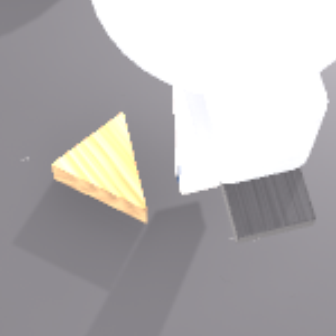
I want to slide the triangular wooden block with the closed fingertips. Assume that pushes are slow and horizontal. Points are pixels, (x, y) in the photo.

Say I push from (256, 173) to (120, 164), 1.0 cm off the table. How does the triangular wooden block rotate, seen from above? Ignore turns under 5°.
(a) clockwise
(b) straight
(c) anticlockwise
b
